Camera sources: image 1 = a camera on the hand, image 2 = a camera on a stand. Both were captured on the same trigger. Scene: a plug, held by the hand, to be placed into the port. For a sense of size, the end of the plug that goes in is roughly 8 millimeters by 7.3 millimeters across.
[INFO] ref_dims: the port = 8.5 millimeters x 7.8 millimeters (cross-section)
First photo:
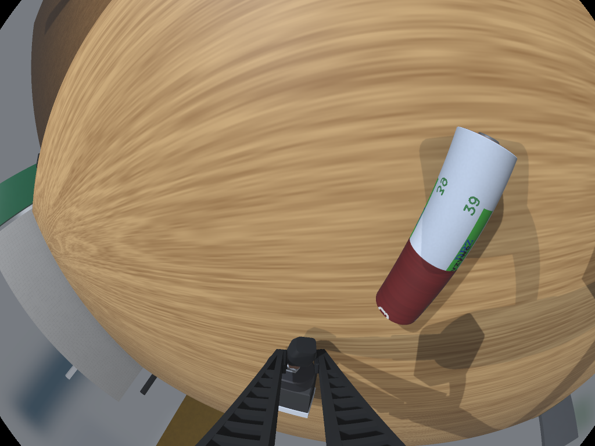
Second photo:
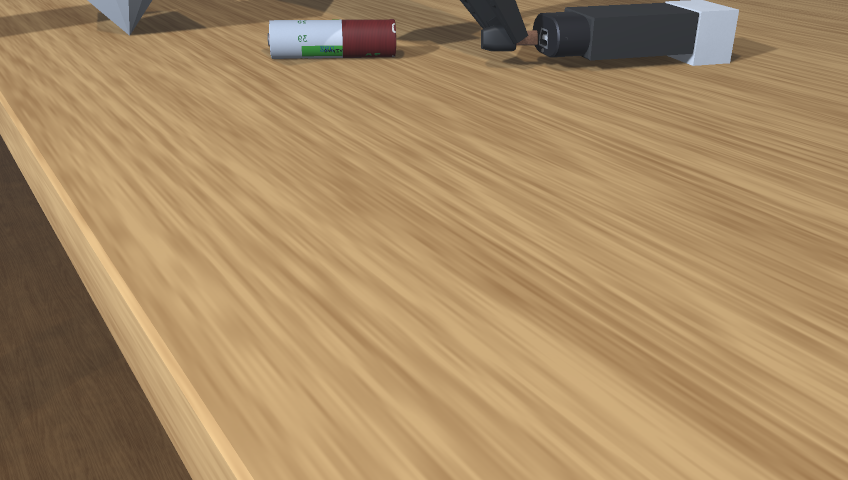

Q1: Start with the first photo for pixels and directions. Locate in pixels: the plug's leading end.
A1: x=293, y=363

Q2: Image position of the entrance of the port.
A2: x=292, y=365

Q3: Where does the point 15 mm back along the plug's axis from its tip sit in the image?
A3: x=299, y=355

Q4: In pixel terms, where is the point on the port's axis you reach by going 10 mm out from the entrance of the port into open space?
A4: x=291, y=359

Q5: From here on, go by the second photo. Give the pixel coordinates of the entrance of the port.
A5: x=543, y=37

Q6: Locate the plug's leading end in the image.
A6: x=536, y=37

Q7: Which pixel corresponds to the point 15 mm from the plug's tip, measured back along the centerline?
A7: x=508, y=38

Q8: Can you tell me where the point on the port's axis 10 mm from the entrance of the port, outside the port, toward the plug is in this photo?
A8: x=526, y=38

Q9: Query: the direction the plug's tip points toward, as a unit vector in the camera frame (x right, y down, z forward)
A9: [1.00, -0.03, 0.04]

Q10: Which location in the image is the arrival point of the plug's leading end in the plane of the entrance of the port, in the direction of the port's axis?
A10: x=542, y=37

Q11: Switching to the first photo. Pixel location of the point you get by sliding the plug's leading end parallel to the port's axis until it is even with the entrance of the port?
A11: x=294, y=365

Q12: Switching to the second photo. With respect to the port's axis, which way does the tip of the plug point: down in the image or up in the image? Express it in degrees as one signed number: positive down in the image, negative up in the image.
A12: 2

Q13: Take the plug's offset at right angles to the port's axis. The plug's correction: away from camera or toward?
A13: Toward the camera.

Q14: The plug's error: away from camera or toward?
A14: Away from the camera.

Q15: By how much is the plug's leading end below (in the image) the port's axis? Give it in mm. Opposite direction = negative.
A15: -0.2

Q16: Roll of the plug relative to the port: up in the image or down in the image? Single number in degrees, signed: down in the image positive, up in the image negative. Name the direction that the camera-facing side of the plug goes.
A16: -16

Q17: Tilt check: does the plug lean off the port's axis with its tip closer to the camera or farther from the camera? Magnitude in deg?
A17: 14 degrees closer

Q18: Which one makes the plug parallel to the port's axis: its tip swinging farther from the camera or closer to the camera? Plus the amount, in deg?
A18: 14 degrees farther
